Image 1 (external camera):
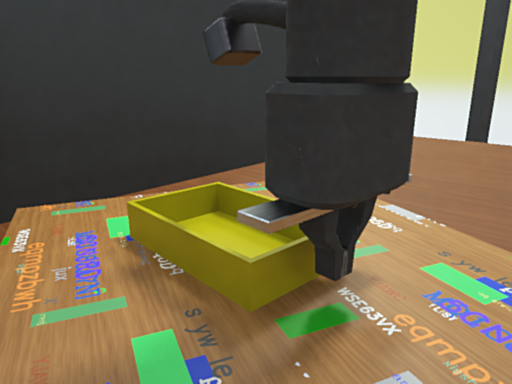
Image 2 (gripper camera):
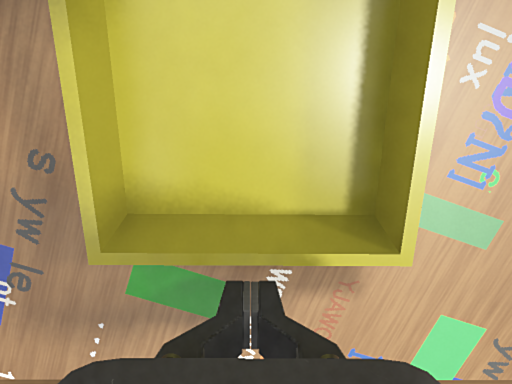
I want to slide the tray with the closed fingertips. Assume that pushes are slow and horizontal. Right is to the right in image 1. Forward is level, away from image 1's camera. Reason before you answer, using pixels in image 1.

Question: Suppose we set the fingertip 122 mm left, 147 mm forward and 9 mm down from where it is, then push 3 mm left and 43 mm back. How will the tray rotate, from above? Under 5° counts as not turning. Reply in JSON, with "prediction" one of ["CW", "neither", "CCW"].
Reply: Center of mass: (230, 236)
Path: (178, 208) to (165, 224)
Looking along the push, its line passes 60 mm right of the center of mass.
Pushing on the right turns it counterclockwise.
Answer: {"prediction": "CCW"}
